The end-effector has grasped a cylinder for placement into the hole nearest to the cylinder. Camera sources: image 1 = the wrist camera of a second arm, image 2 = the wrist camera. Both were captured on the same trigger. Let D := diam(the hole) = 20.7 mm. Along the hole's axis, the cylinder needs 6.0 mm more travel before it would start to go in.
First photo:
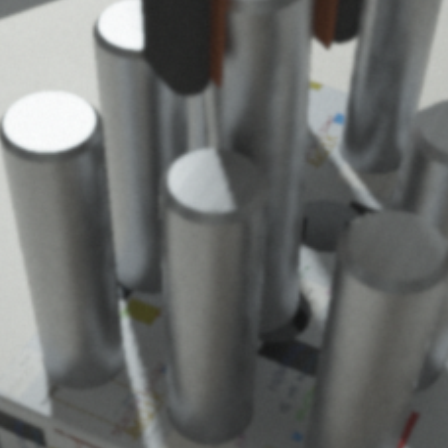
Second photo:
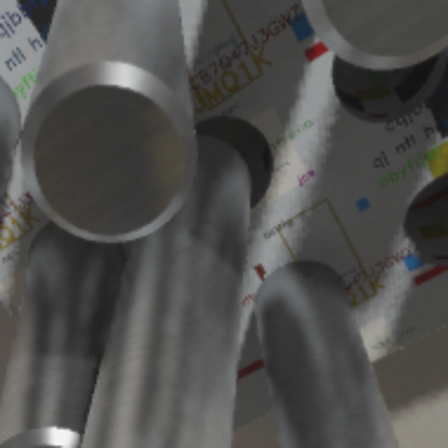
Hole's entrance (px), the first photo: (272, 311)
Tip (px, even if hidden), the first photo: (257, 302)
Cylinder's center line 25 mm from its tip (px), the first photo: (257, 242)
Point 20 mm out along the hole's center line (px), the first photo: (277, 256)
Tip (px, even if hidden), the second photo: (198, 183)
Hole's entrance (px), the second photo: (220, 170)
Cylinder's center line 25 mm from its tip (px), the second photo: (187, 255)
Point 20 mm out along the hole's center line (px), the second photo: (228, 215)
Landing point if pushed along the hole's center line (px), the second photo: (197, 170)
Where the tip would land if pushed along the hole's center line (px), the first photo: (256, 317)
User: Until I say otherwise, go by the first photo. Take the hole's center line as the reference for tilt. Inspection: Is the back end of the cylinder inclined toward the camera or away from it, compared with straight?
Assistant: The back end is inclined 8.5° toward the camera.
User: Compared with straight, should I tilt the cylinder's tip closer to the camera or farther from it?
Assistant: Closer to the camera.
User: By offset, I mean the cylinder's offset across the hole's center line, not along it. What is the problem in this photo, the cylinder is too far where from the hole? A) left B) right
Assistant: A
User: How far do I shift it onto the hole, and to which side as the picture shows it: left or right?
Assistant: 3.9 mm to the right
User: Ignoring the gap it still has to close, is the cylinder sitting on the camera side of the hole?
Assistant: Yes
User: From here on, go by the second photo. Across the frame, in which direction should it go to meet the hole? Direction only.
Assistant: right
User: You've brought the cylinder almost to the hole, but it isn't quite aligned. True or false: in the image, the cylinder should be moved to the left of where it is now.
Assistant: False
